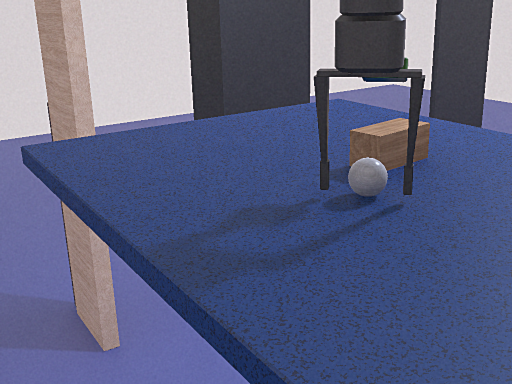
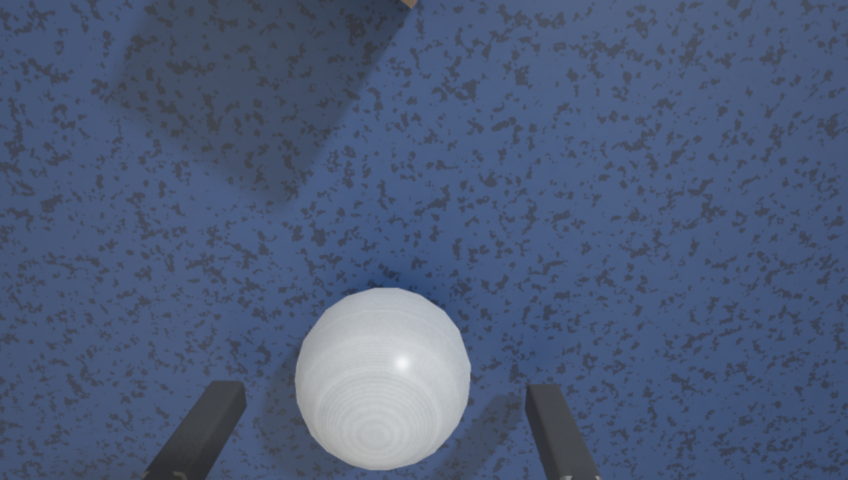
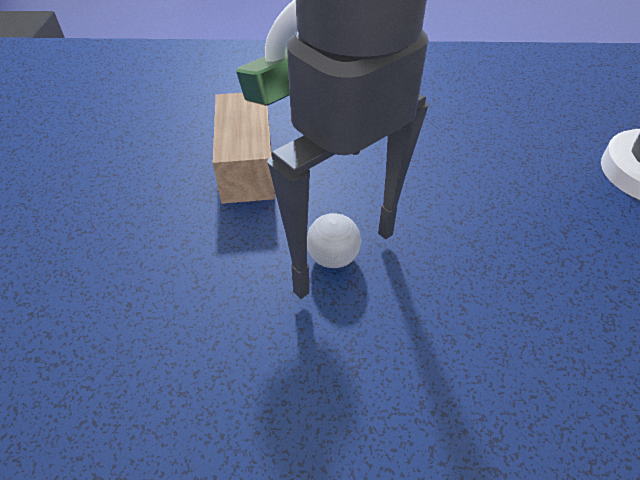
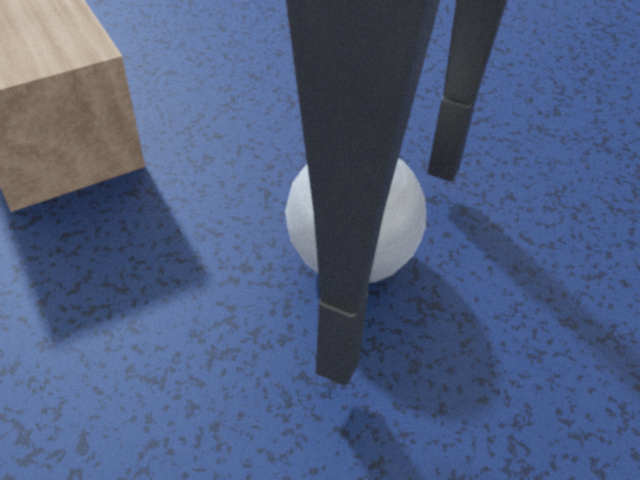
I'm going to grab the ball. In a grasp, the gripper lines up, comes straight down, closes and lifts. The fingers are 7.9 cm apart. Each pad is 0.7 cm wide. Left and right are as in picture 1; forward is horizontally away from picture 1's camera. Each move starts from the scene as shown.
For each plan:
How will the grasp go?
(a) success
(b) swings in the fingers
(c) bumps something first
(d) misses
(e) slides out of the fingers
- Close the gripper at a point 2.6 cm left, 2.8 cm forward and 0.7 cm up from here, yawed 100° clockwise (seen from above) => d
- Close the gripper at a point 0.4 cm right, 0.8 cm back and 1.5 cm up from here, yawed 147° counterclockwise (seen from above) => e
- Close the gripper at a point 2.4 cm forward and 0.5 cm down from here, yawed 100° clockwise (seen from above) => a
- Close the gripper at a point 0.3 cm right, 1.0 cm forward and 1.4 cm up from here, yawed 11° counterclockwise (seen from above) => a
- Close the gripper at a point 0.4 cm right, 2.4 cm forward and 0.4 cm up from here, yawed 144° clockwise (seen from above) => a
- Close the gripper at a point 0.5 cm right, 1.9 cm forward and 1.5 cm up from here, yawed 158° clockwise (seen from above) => a
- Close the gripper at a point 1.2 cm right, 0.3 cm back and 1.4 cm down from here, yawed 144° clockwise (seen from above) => c
